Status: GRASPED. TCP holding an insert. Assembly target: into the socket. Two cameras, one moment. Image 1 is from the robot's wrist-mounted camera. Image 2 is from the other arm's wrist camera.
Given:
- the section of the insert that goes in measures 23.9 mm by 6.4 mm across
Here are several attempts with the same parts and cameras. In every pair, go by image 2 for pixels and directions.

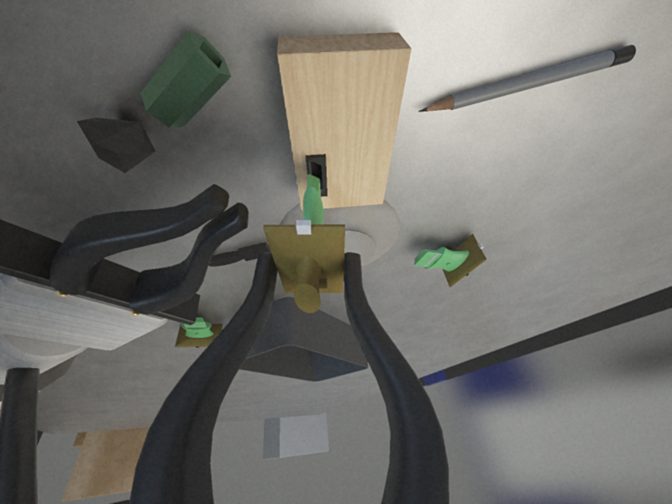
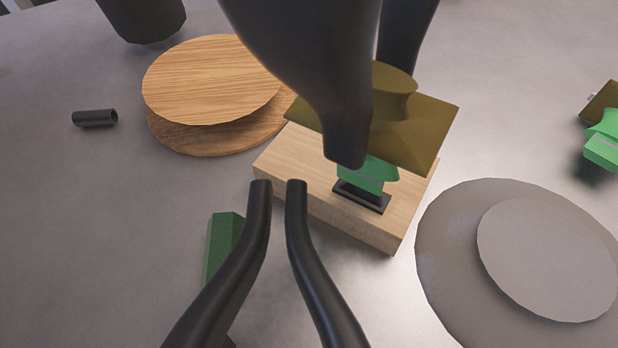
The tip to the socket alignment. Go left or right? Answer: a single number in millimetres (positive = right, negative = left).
1.5

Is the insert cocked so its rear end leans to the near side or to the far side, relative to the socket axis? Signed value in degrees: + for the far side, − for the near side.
-6

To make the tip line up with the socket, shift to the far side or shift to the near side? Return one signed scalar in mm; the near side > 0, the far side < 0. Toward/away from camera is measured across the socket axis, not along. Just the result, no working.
-1.8

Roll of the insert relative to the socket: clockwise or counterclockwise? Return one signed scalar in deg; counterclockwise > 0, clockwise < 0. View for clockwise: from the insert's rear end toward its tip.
0
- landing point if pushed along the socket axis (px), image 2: (358, 194)
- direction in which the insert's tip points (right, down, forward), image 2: [0.07, 0.49, 0.87]
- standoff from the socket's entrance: 11.4 mm

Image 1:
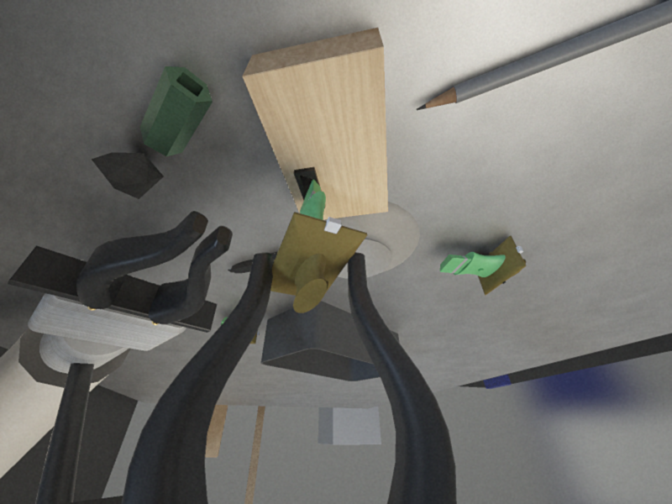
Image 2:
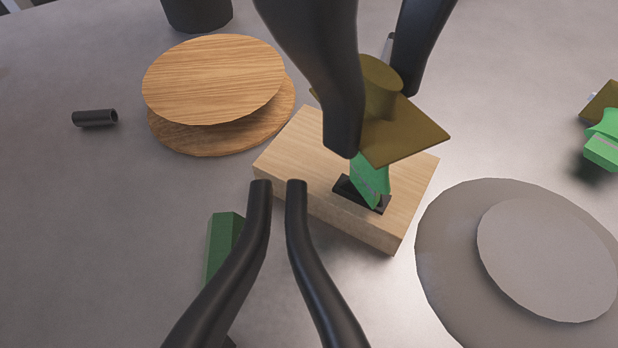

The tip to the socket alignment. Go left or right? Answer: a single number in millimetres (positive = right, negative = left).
-1.9

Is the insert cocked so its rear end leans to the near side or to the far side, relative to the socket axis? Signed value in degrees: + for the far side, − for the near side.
5

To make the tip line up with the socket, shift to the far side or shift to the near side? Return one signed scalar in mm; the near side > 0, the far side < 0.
-0.5

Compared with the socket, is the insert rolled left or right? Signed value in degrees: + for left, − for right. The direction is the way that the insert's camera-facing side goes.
34
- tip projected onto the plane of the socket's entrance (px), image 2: (365, 193)
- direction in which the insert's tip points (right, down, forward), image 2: [0.07, 0.65, 0.76]
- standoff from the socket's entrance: 1.8 mm

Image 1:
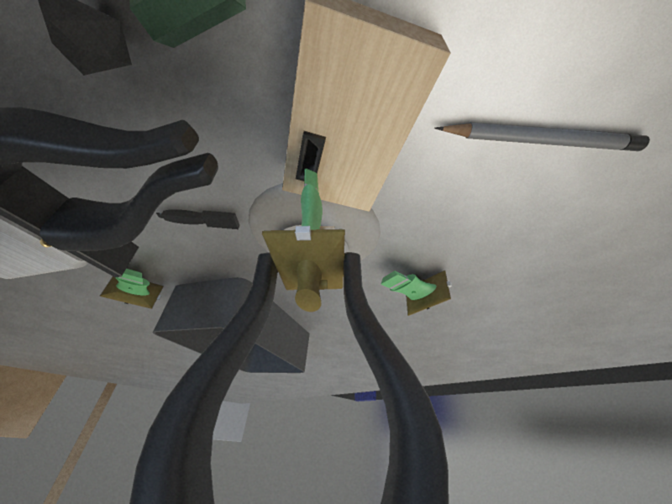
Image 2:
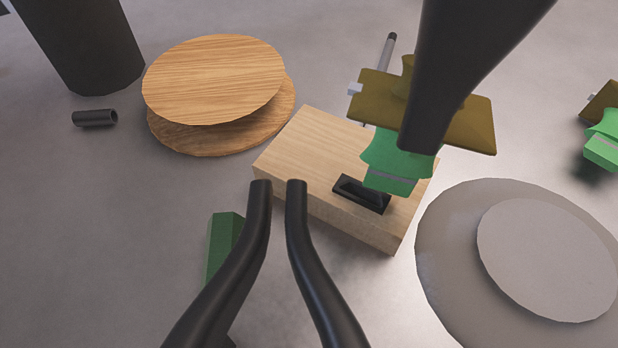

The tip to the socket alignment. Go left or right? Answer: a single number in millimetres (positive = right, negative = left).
-11.1

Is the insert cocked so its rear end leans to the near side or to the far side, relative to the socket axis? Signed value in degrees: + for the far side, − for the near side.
5

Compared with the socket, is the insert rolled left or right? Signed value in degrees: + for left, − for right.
-15
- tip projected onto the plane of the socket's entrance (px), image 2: (383, 193)
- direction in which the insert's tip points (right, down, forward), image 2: [-0.10, 0.61, 0.78]
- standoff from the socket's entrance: 5.7 mm
